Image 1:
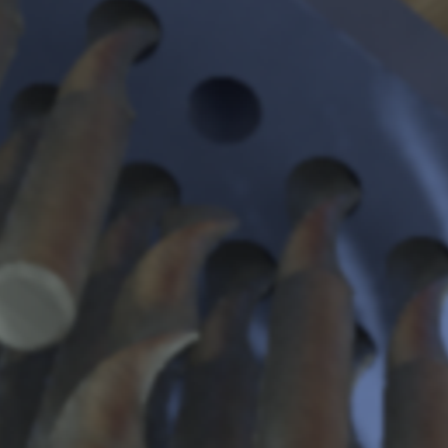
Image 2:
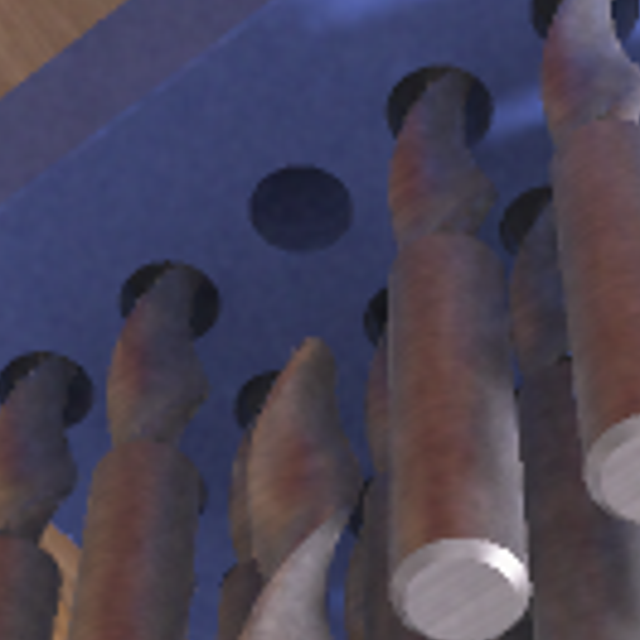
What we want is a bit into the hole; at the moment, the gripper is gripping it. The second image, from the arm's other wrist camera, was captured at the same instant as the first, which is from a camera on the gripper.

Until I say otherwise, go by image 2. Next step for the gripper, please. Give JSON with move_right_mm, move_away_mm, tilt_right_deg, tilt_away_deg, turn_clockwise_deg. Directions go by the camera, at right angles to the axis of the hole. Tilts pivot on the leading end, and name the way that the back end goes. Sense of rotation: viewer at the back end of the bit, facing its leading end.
{"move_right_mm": -1.4, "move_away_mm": -0.5, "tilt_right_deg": 1, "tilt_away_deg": -6, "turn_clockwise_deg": 0}
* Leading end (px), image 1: (200,220)
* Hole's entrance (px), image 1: (224,110)
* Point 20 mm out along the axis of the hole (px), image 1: (206,194)
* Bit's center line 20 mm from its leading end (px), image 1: (154,323)
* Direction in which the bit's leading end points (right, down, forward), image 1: [0.30, -0.29, 0.91]
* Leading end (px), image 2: (311,378)
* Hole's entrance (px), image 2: (301,209)
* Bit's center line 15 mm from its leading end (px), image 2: (302,521)
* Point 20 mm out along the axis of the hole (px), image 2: (294,348)
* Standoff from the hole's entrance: 0.023 m
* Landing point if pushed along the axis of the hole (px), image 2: (317,215)
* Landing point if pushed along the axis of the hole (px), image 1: (221,121)
